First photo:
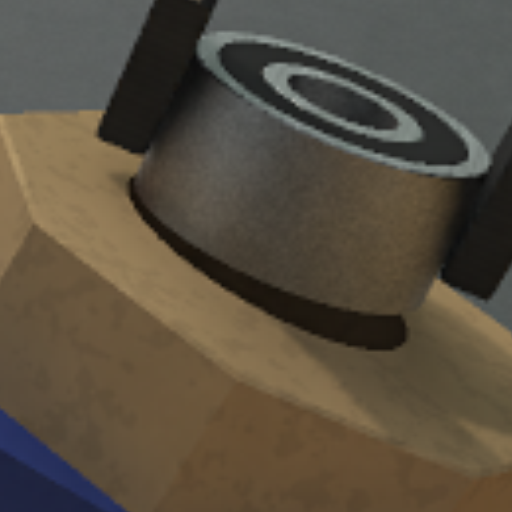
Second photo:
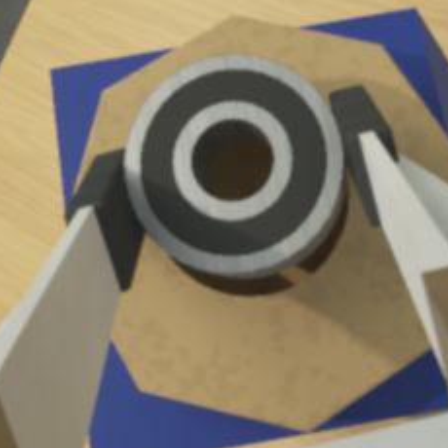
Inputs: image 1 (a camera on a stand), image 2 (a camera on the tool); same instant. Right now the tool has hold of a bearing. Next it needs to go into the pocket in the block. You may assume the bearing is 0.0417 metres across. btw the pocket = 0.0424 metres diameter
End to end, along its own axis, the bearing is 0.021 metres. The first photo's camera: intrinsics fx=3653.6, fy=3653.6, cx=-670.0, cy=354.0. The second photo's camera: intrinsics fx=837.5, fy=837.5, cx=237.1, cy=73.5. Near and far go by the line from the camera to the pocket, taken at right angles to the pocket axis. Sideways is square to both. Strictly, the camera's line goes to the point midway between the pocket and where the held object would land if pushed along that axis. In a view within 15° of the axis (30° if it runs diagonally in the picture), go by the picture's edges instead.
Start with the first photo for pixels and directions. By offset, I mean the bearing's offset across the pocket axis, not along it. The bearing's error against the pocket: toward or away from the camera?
Away
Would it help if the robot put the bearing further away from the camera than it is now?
No
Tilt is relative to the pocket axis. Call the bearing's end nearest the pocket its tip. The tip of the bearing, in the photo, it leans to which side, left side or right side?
right
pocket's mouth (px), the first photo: [267, 258]
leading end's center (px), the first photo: [279, 236]
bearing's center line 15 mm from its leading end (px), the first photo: [325, 139]
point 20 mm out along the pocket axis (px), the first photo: [345, 135]
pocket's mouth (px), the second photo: [249, 193]
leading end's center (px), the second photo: [245, 176]
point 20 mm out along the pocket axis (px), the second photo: [248, 176]
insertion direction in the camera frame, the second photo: [0.02, 0.30, 0.95]
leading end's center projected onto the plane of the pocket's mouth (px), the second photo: [245, 178]
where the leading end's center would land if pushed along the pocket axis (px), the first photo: [269, 251]
